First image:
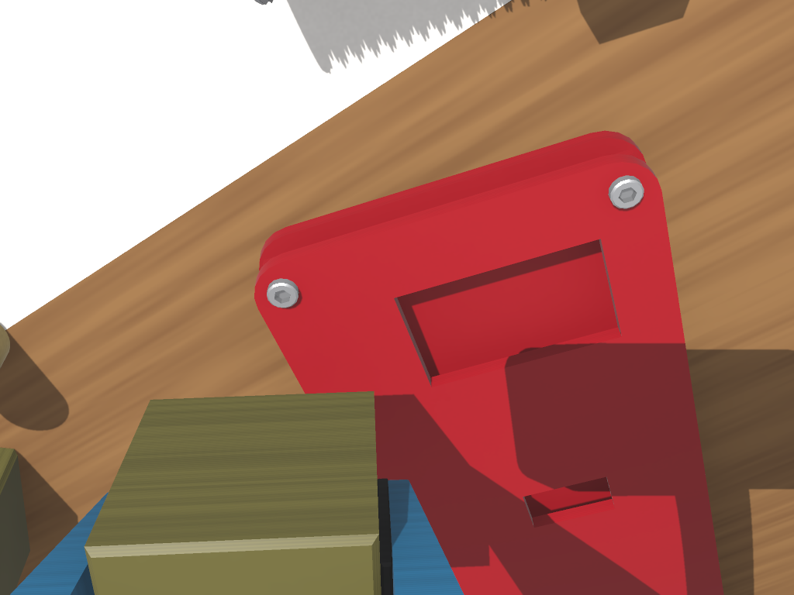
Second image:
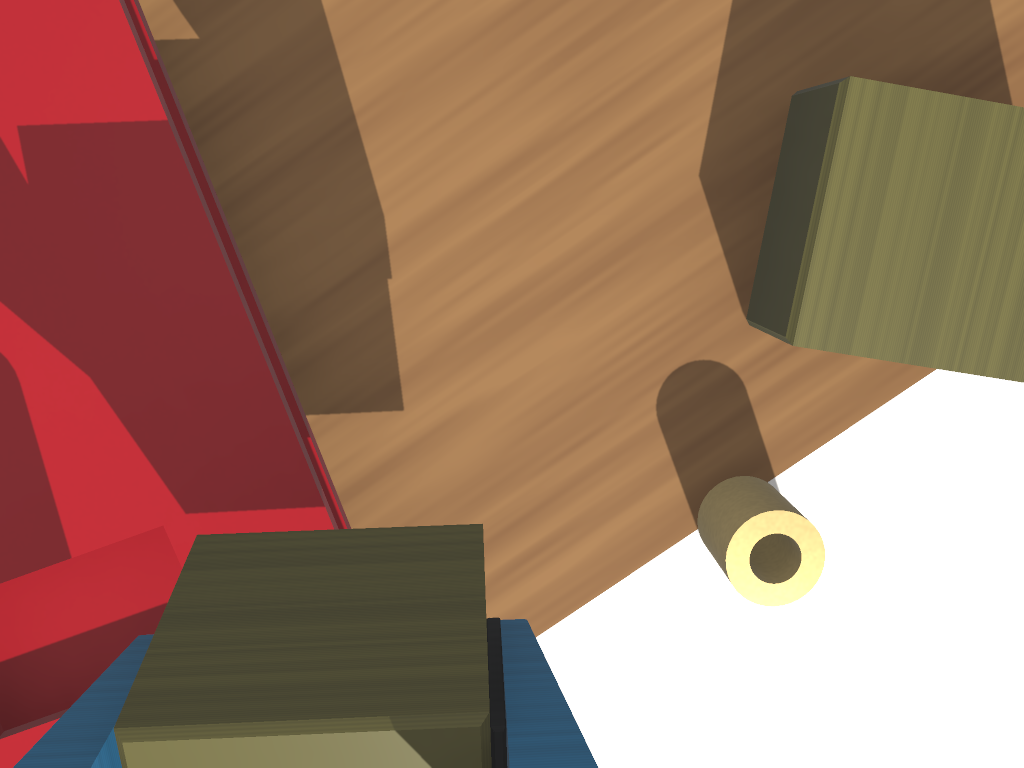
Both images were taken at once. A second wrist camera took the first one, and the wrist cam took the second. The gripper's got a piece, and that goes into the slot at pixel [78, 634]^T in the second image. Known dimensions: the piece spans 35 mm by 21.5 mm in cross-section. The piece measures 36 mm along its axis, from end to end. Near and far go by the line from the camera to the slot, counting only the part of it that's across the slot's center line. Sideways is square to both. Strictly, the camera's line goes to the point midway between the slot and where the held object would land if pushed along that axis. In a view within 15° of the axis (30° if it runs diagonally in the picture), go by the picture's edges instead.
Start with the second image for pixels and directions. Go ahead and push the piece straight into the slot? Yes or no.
No. Tilt the piece's tail end 7 degrees to the left and 11 degrees nearer to the camera, pivoting on its leading end. Turn it 18 degrees anticlockwise, as seen from its tail end. Move the piece 28.8 mm to the left and 32.1 mm further from the camera. Then slide it straight in.
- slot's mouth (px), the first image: [510, 317]
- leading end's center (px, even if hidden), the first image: [268, 449]
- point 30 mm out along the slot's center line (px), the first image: [541, 445]
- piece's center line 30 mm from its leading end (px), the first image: [245, 581]
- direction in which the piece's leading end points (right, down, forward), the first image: [-0.04, -0.40, 0.91]
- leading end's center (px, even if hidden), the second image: [348, 597]
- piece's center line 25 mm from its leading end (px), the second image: [325, 736]
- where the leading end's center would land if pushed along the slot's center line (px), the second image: [361, 548]
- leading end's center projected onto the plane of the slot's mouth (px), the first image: [277, 372]

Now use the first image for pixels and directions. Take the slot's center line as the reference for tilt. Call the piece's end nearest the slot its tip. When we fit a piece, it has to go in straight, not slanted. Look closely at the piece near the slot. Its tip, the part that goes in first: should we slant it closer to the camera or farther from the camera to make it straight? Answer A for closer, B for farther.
A

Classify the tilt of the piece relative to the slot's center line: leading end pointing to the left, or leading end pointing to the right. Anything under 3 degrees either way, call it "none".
none
